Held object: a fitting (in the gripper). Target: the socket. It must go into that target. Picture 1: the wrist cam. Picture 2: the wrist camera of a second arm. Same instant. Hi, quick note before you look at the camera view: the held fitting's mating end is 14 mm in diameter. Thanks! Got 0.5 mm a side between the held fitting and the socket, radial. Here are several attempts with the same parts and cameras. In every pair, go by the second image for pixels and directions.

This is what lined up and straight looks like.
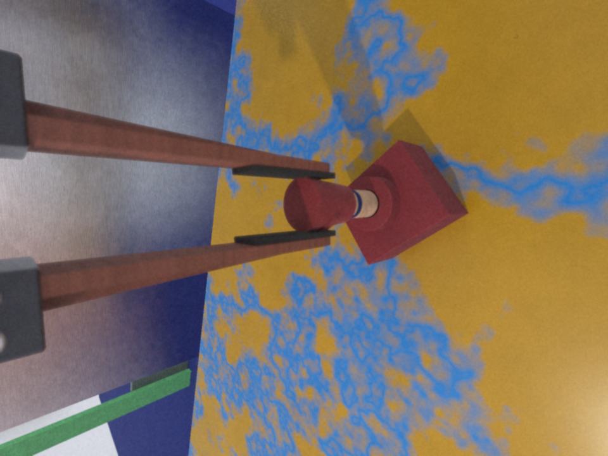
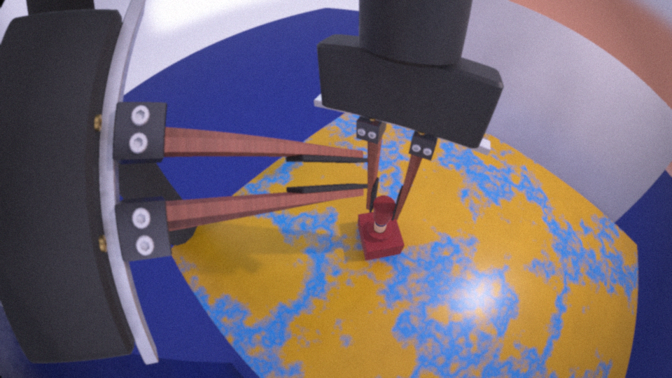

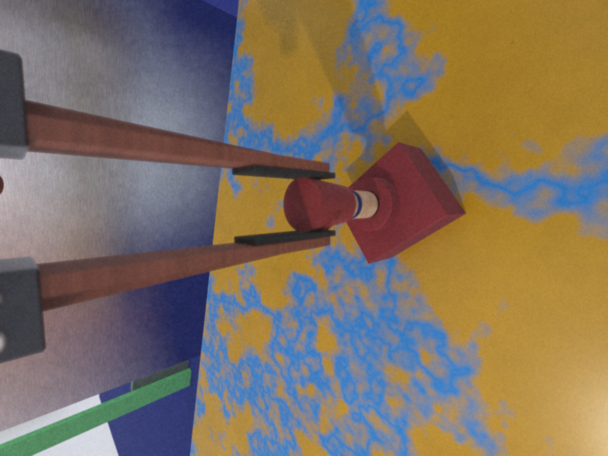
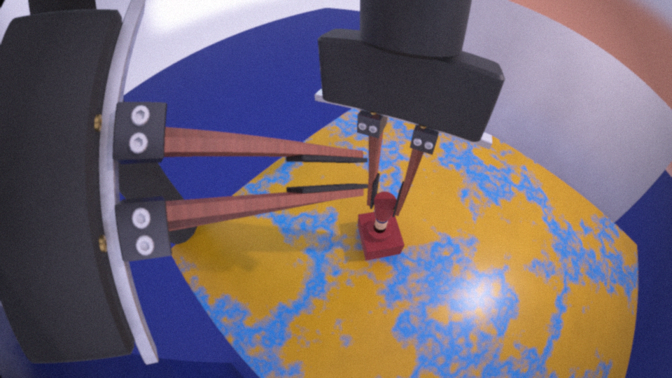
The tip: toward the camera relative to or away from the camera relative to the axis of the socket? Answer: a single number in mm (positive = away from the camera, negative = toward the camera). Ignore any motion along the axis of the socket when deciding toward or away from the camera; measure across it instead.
2.2
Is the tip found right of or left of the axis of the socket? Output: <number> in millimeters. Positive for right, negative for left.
0.5
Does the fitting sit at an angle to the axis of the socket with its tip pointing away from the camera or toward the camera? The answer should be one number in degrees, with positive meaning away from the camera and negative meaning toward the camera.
0
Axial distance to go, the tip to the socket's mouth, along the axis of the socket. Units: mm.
3.8 mm

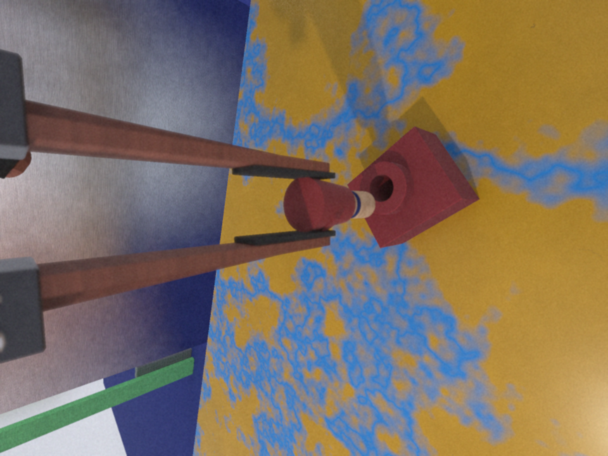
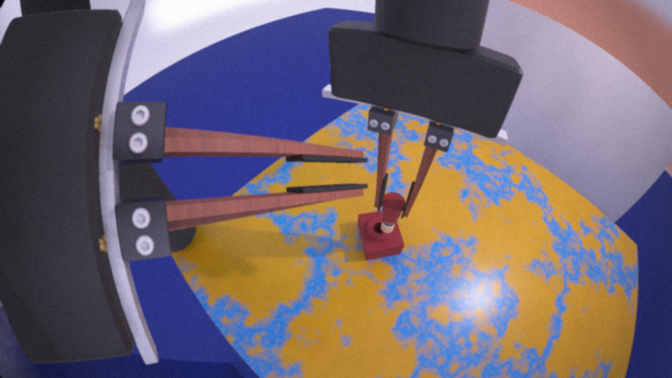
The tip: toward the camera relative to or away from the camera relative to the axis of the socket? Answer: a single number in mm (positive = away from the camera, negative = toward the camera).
-4.4
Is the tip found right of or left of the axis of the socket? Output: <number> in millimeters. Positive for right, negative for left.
8.4
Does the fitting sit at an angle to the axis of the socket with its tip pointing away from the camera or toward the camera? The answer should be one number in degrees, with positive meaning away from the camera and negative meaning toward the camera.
-3
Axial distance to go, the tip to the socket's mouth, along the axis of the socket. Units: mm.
11.0 mm
